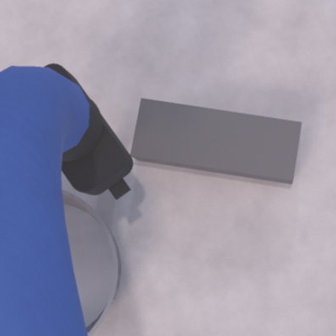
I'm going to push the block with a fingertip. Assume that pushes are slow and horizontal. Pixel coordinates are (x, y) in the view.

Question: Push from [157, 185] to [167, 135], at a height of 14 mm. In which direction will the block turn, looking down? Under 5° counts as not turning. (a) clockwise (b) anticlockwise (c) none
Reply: a

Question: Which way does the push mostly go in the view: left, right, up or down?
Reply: up
